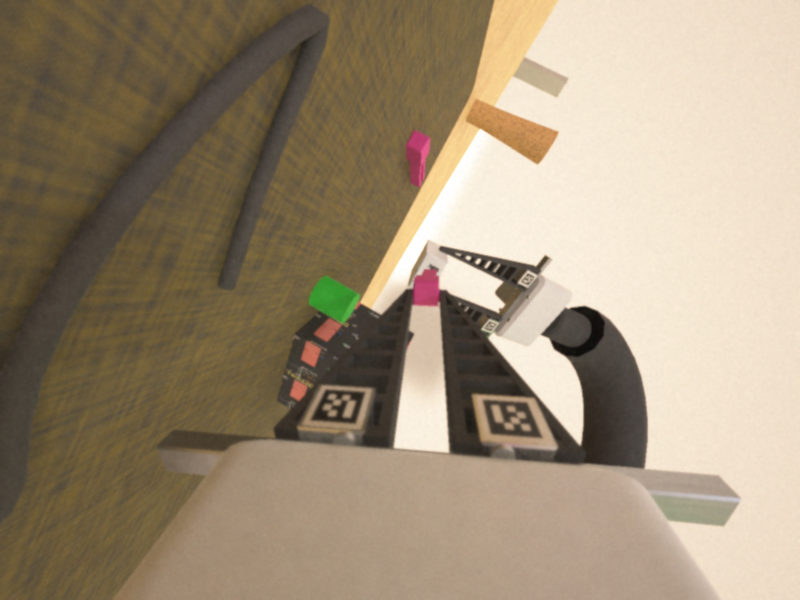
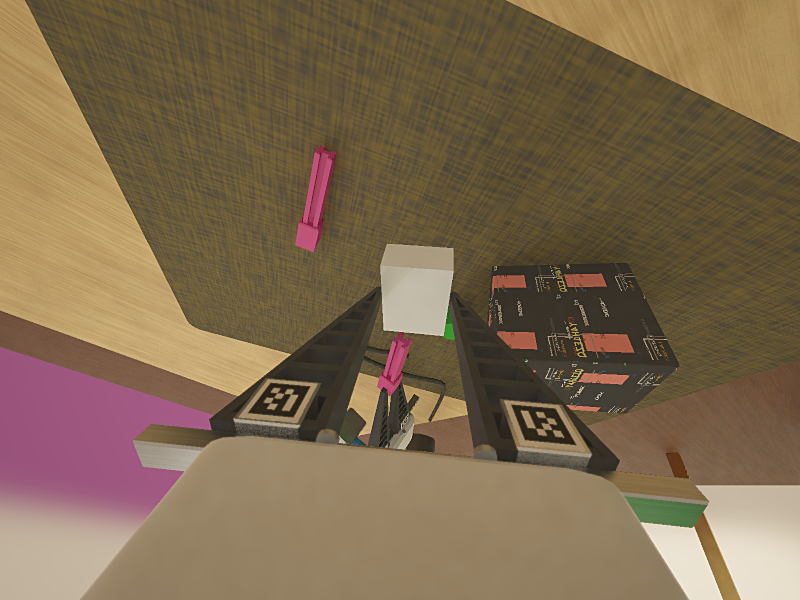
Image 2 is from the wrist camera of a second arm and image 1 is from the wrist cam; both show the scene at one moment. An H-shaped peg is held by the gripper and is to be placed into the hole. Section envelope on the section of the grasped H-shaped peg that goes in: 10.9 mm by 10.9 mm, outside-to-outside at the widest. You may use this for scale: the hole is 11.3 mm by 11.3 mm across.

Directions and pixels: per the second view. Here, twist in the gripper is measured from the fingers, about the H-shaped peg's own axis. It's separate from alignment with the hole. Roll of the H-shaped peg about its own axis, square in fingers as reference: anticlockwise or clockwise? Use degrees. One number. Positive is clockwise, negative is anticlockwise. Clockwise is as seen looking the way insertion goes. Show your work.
Across its leading end, its midline runs from (397, 336) to (408, 343)
Square in the fingers, that would run from (397, 336) to (408, 343)
So it's rolled about 0°
=> 0
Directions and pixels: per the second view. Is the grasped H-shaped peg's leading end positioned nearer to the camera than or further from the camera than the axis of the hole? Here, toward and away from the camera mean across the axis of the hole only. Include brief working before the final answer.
The second view: leading end at (402, 340), hole at (406, 323)
The first view: leading end at (430, 275), hole at (431, 271)
Let g be the gap along the axis, d the offset away from the second view's camera, and s the offset to the right in the second view
s ≈ -2.5 mm
In the second view it looks 12.4 mm out along the axis: 0.69 g - 0.73 d - 0.01 s = 12.4
In the first view it looks -0.9 mm across the axis (right is positive): -0.85 d - 0.53 s = -0.9
Solving: g = 20.7 mm, d = 2.6 mm
=> Further
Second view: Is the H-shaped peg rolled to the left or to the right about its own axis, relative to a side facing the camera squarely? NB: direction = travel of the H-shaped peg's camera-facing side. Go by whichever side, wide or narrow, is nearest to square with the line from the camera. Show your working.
Across its leading end, its midline runs from (397, 336) to (408, 343)
Square to the camera, that would run from (396, 338) to (409, 342)
So it's rolled about 19° to the left
=> Left
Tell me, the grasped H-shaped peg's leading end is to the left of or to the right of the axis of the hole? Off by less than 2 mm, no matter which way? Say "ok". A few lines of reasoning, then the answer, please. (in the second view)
Leading end at (402, 340), hole at (406, 323)
Gap along the axis ≈ 20.8 mm
Pushed straight in, it lands at (403, 320)
Its miss has a component of 3.6 px to the left
Scale that way ≈ 1.46 px/mm
Offset = 3.6 / 1.46 = 2.5 mm
=> Left
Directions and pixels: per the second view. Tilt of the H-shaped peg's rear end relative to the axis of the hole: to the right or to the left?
Left
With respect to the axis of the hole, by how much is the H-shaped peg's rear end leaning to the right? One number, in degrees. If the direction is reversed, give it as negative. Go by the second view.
-10
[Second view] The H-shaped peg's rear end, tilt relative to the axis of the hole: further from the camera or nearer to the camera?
Further
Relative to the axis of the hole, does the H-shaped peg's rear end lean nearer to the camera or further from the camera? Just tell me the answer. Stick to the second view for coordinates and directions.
Further
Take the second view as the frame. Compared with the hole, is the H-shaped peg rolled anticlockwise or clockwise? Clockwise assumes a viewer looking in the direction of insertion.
Anticlockwise
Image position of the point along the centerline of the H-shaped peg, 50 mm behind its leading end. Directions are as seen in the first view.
(428, 284)
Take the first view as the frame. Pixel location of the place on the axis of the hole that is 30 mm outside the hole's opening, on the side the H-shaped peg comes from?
(431, 283)
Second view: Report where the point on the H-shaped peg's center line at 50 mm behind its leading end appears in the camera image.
(392, 370)
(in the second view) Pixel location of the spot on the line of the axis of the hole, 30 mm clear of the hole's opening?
(405, 350)
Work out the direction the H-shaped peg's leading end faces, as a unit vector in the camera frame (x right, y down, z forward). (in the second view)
[0.16, -0.64, -0.75]
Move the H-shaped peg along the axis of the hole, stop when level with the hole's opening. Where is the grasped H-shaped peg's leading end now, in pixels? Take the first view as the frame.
(430, 267)
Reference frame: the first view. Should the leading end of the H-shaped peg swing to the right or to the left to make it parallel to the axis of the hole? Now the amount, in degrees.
Left, 1°
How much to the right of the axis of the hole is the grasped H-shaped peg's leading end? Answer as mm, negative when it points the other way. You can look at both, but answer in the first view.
-0.9
